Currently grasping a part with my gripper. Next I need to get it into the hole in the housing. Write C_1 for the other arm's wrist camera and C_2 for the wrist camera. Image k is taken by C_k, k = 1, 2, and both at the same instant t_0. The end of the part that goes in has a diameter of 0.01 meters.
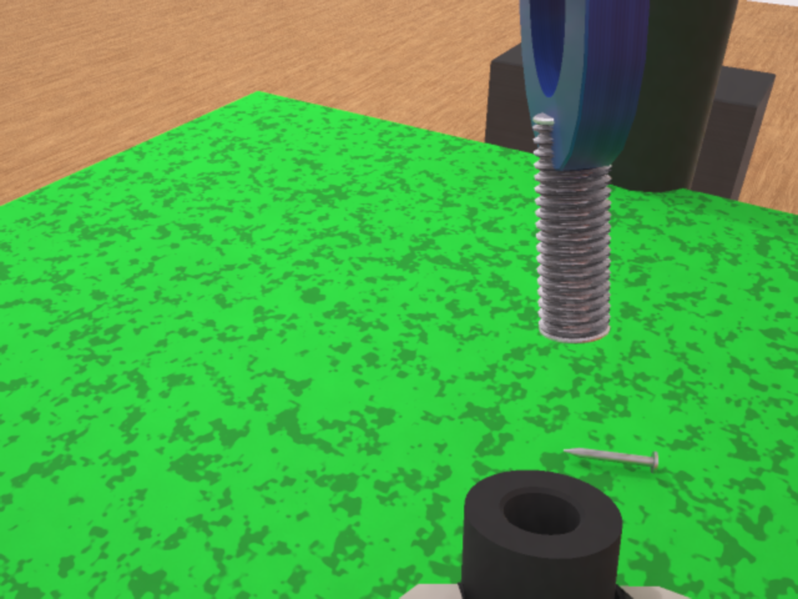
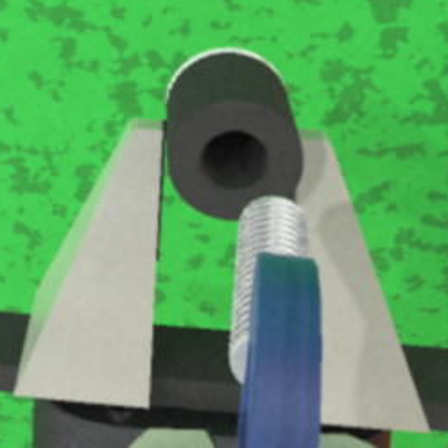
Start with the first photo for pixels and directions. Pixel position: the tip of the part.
[574, 330]
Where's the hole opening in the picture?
[541, 509]
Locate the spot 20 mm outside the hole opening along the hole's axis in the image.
[551, 383]
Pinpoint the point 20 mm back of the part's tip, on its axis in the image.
[572, 190]
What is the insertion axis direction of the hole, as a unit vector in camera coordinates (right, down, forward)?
[-0.01, 0.95, 0.30]
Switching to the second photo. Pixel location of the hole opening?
[234, 162]
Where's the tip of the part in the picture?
[273, 224]
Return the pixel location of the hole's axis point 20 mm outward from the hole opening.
[243, 223]
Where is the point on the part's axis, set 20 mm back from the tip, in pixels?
[272, 312]
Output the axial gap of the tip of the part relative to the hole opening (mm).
26 mm
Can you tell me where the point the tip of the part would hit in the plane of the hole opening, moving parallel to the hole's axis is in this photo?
[257, 142]
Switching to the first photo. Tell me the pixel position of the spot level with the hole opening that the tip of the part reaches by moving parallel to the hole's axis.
[559, 495]
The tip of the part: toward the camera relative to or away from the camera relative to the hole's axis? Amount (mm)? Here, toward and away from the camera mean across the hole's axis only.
Away, 5 mm
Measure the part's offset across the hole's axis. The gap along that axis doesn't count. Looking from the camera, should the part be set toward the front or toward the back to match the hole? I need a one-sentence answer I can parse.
It should be set toward the front.
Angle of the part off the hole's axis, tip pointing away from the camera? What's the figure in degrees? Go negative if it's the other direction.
+4.2
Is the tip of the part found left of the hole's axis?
No
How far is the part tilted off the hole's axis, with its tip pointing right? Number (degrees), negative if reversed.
+5.0
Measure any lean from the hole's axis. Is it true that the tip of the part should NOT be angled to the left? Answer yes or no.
no
